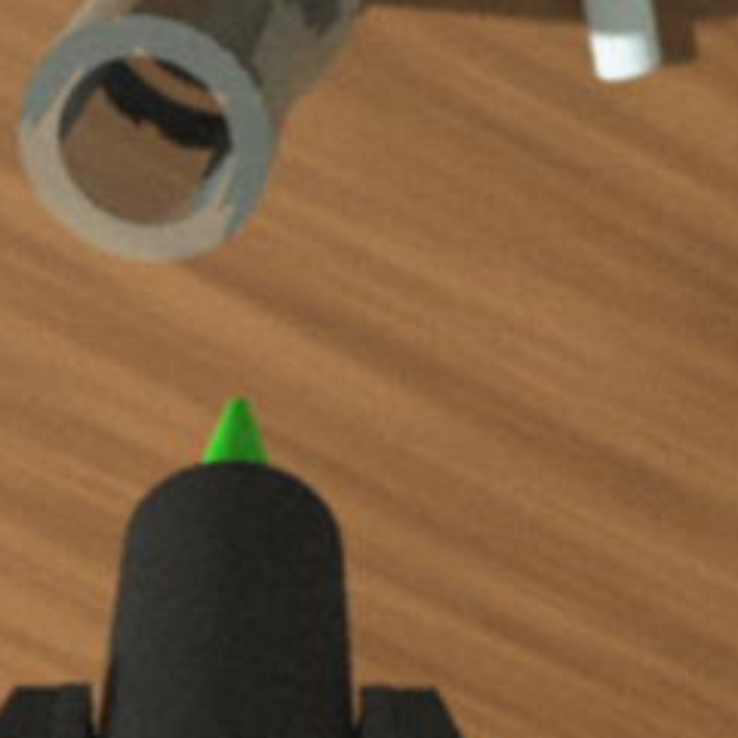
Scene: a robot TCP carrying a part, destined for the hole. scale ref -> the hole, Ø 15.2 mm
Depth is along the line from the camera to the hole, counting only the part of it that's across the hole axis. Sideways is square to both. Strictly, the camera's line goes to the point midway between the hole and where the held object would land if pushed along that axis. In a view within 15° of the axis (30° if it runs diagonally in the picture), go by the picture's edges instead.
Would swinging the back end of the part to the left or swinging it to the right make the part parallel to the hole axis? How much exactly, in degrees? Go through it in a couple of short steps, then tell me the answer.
Tip at (238, 407)
30 mm back along its center line: (231, 590)
If it were straight, that would be at (188, 590)
The difference has a component of 39.7 px to the right
At about 12.79 px/mm, that's 39.7 / 12.79 = 3.1 mm
Its back end leans asin(3.1 / 30) = 6° that way, so its tip points to the left
So: left, 6°
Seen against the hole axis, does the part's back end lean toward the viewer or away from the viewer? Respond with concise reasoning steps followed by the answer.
Tip at (238, 407)
30 mm back along its center line: (231, 590)
If it were straight, that would be at (188, 590)
The difference has a component of 13.6 px toward the viewer
At about 10.47 px/mm, that's 13.6 / 10.47 = 1.3 mm
Its back end leans asin(1.3 / 30) = 2° that way, so its tip points away from the viewer
So: toward
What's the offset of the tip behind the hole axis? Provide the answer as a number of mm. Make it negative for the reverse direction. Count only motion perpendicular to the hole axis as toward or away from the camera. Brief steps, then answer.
Tip at (238, 407), hole at (144, 143)
Gap along the axis ≈ 0.3 mm
Pushed straight in, it lands at (238, 406)
Its miss has a component of 212.3 px away from the viewer
Scale that way ≈ 10.07 px/mm
Offset = 212.3 / 10.07 = 21.1 mm
So: 21.1
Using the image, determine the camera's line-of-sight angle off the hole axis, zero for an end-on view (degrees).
22°
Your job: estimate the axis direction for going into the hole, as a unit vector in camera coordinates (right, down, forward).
[0.10, -0.52, 0.85]
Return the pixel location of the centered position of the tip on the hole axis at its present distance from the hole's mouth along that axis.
(143, 144)
